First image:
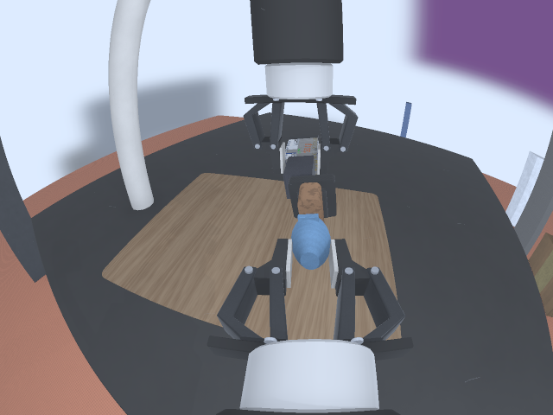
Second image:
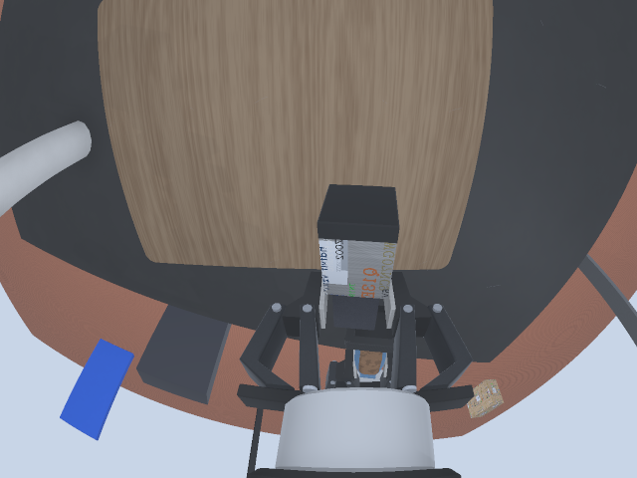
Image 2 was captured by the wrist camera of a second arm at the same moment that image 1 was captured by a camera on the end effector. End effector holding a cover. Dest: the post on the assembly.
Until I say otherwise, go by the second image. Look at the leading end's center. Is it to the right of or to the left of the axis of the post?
Right
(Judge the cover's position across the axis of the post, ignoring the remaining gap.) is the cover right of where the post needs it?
yes
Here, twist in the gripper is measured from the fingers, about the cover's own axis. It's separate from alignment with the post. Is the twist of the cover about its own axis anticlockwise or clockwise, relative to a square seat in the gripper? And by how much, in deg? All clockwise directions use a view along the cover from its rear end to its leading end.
7.2° anticlockwise
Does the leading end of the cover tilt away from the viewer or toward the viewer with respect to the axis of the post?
Toward
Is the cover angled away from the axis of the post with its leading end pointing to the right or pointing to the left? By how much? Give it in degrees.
0.9° left
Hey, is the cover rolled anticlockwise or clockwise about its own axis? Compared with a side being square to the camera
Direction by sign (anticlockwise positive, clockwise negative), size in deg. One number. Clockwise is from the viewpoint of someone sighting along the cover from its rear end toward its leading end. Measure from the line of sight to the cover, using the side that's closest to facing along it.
-2.2
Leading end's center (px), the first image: (313, 193)
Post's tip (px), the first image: (299, 186)
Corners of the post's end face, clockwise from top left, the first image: (282, 175), (312, 173), (314, 198), (286, 198)
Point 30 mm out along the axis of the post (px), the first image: (295, 207)
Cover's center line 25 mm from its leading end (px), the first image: (312, 212)
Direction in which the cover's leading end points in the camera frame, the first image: [0.15, -0.65, 0.75]
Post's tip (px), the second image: (356, 312)
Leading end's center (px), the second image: (375, 320)
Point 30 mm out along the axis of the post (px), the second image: (354, 335)
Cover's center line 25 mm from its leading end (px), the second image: (372, 337)
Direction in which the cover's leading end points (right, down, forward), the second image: [-0.09, -0.75, -0.65]
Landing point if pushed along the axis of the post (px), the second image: (376, 312)
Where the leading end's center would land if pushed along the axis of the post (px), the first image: (314, 187)
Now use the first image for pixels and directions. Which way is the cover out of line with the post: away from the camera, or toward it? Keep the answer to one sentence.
It is out of line toward the camera.
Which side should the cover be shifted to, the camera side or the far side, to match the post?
The far side, 2 mm.
